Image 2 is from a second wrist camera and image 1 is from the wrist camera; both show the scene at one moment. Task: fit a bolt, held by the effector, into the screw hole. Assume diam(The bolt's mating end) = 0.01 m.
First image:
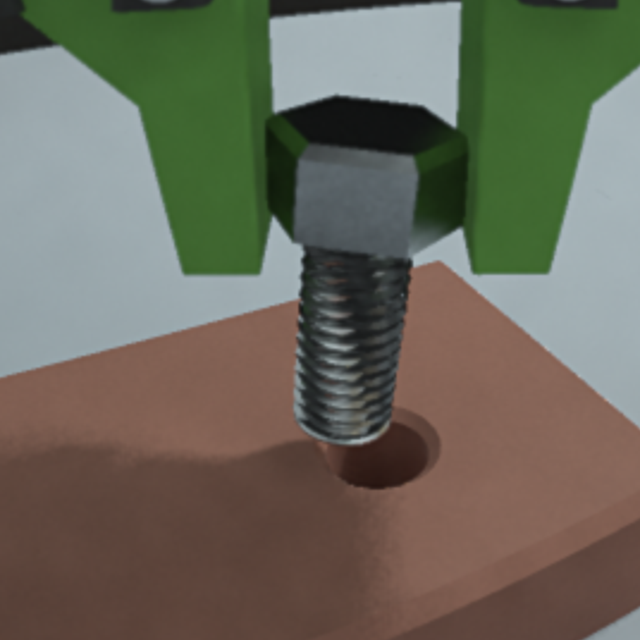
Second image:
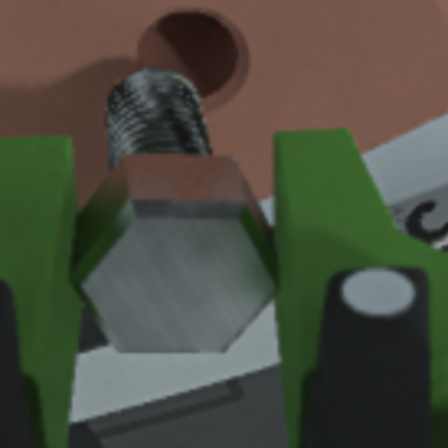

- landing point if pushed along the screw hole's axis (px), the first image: (342, 458)
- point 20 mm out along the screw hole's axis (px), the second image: (188, 168)

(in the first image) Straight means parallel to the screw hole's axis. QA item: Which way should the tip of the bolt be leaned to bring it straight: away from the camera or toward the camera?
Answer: The tip should be leaned 2° away from the camera.

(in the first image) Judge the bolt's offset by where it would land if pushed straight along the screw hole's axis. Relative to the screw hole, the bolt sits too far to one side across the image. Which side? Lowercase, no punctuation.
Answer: left

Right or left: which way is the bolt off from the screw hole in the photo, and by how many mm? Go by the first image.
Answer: Left, 3.6 mm
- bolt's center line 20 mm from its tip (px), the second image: (169, 216)
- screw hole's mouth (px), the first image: (377, 444)
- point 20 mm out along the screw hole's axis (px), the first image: (378, 282)
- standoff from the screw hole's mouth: 5.7 mm
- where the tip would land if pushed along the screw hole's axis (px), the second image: (153, 80)
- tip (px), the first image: (341, 417)
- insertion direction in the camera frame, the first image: [0.01, 0.88, 0.47]
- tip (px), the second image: (152, 108)

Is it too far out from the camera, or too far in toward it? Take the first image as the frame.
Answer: Too far in toward the camera, 2.1 mm.

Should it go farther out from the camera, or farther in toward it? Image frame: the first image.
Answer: Farther out from the camera, 2.1 mm.
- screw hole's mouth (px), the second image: (187, 62)
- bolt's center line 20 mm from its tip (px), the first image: (359, 235)
